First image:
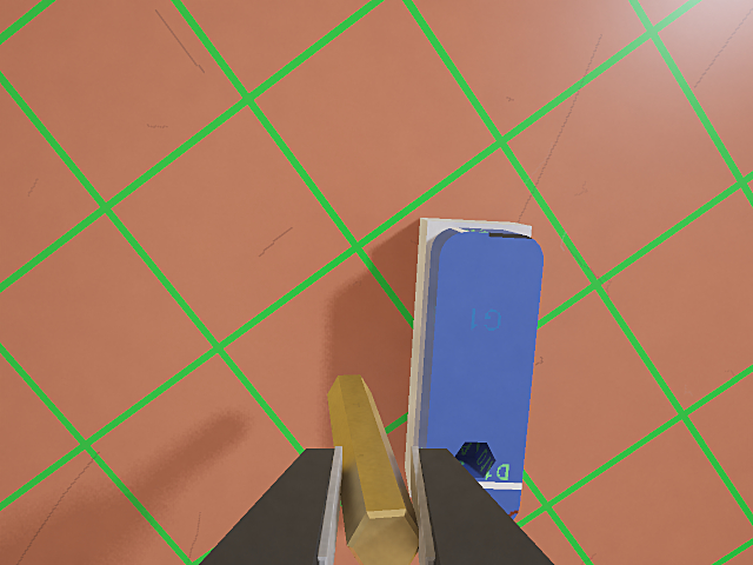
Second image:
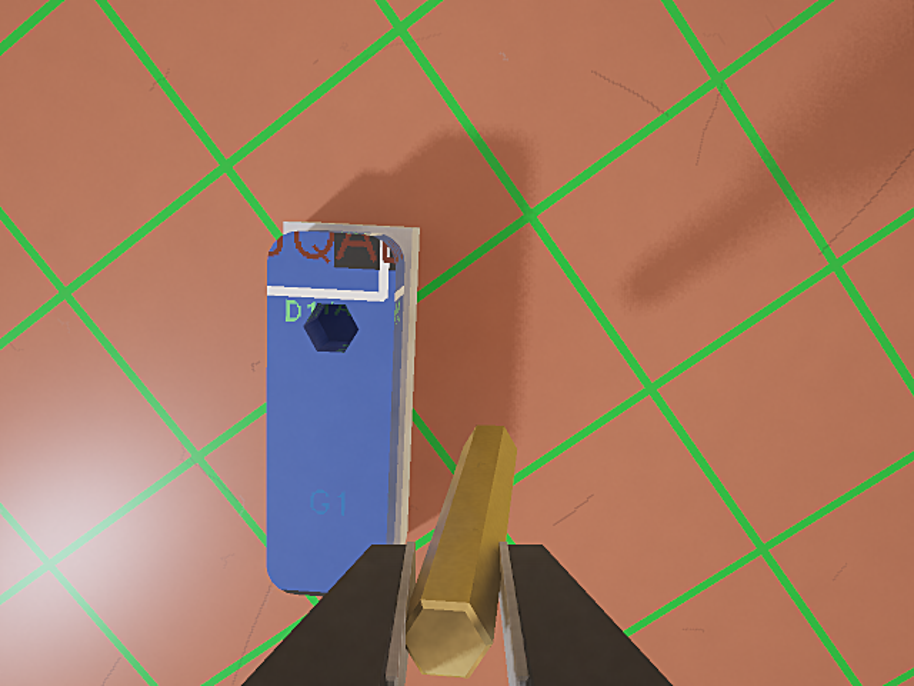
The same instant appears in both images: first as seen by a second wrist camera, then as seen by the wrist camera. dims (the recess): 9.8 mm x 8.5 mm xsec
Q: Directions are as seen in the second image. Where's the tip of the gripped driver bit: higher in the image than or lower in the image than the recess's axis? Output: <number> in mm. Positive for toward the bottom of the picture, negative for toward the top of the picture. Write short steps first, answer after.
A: Tip at (490, 446), recess at (331, 328)
Gap along the axis ≈ 7.3 mm
Pushed straight in, it lands at (489, 433)
Its miss has a component of 104.2 px toward the bottom of the picture
Scale that way ≈ 5.54 px/mm
Offset = 104.2 / 5.54 = 18.8 mm
Final answer: 18.8

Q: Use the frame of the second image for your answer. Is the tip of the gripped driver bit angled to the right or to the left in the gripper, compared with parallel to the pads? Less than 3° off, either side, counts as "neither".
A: Right

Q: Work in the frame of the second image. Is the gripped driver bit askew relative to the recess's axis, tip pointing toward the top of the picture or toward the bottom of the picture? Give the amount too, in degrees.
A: Up, 1°

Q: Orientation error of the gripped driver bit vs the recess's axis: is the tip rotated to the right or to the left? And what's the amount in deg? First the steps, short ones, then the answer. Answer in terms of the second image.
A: Tip at (490, 446)
50 mm back along its center line: (448, 623)
If it were straight, that would be at (499, 614)
The difference has a component of 50.4 px to the left
At about 10.38 px/mm, that's 50.4 / 10.38 = 4.9 mm
Its tail end leans asin(4.9 / 50) = 6° that way, so its tip points to the right
Final answer: Right, 6°

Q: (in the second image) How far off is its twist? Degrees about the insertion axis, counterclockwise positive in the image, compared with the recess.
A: +3

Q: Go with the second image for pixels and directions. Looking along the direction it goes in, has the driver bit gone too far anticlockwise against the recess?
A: Yes
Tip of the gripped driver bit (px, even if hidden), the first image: (349, 392)
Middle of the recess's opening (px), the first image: (474, 460)
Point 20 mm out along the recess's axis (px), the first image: (495, 509)
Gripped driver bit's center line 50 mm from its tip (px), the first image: (383, 529)
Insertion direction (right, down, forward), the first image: [-0.03, -0.16, 0.99]
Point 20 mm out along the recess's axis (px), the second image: (302, 348)
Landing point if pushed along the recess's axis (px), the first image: (349, 380)
